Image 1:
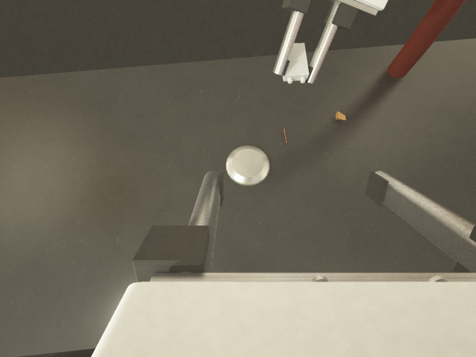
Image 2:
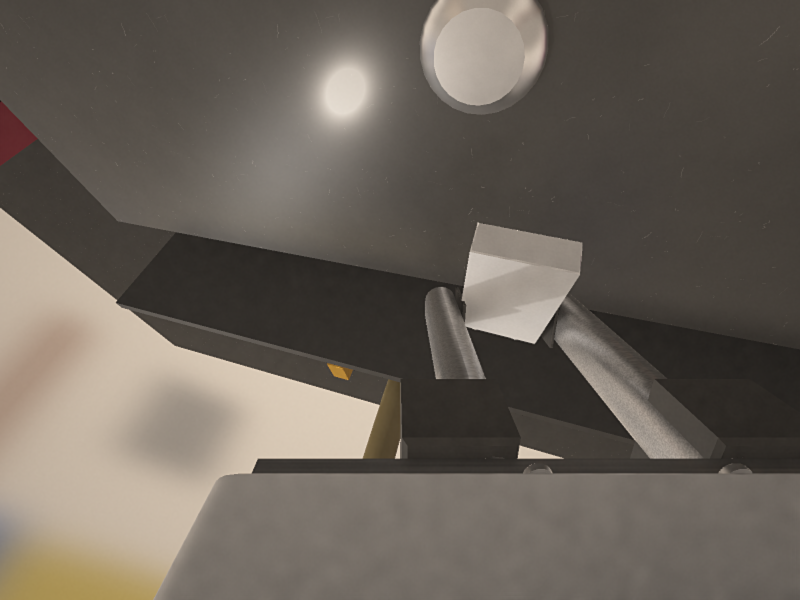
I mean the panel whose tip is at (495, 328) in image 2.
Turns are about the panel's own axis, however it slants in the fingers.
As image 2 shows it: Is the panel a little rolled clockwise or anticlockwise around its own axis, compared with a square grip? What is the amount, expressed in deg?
clockwise, 18°
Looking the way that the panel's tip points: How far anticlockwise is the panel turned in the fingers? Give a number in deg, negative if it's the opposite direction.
-18
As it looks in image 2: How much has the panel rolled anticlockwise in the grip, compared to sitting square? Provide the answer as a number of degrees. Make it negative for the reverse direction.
-18
